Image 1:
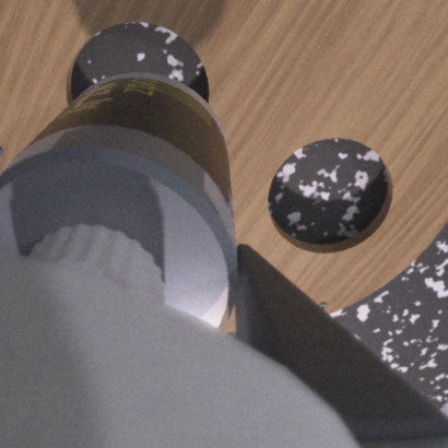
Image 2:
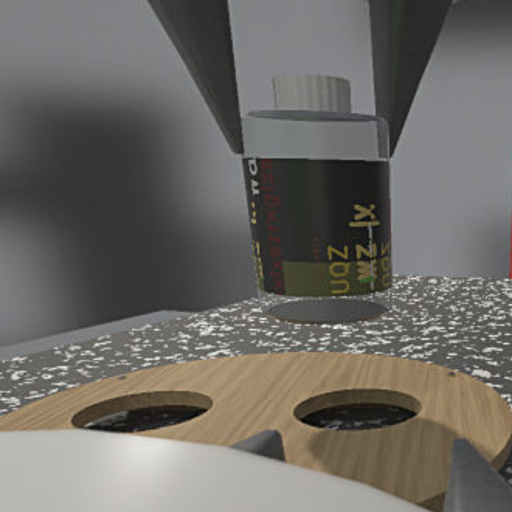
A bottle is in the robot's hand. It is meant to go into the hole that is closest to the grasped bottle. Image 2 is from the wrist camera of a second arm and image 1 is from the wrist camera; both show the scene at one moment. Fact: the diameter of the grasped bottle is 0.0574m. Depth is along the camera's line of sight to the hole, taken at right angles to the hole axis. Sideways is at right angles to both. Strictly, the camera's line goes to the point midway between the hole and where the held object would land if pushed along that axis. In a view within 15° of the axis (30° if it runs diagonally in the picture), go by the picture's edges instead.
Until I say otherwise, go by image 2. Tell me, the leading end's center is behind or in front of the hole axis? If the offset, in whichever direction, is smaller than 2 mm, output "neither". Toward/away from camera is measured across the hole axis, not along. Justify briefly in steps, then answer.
Image 2: leading end at (328, 310), hole at (358, 407)
Image 1: leading end at (141, 155), hole at (136, 93)
Let g be the gap along the axis, d the offset away from image 2's camera, and s the offset to the right in image 2
s ≈ -10.2 mm
In image 2 it looks 43.4 mm out along the axis: 0.95 g + 0.32 d + 0.01 s = 43.4
In image 1 it looks 17.7 mm out along the axis: 0.3 g + 0.94 d + 0.16 s = 17.7
Solving: g = 43.5 mm, d = 6.7 mm
=> behind

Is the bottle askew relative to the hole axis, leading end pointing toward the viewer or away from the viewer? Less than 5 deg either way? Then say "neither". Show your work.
If it were straight, the bottle would be seen about 80° from end-on
It's seen about 78° from end-on
Its rear end leans 80 - 78 = 2° toward the viewer, so its leading end points away from the viewer
=> neither

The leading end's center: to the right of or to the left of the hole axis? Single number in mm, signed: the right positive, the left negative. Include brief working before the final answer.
Leading end at (328, 310), hole at (358, 407)
Gap along the axis ≈ 43.6 mm
Pushed straight in, it lands at (336, 404)
Its miss has a component of 22.0 px to the left
Scale that way ≈ 2.15 px/mm
Offset = 22.0 / 2.15 = 10.2 mm
=> -10.2

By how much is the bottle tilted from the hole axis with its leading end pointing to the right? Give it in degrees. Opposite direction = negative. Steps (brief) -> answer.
Leading end at (328, 310)
50 mm back along its center line: (319, 185)
If it were straight, that would be at (317, 185)
The difference has a component of 1.7 px to the right
At about 2.51 px/mm, that's 1.7 / 2.51 = 0.7 mm
Its rear end leans asin(0.7 / 50) = 1° that way, so its leading end points to the left
=> -1

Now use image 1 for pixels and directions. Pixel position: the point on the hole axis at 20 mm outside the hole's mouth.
(128, 107)

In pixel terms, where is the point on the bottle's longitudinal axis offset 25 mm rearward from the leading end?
(129, 186)

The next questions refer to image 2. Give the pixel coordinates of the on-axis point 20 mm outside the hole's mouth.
(355, 365)

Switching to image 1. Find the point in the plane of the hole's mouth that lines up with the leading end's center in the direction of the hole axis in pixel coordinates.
(154, 115)
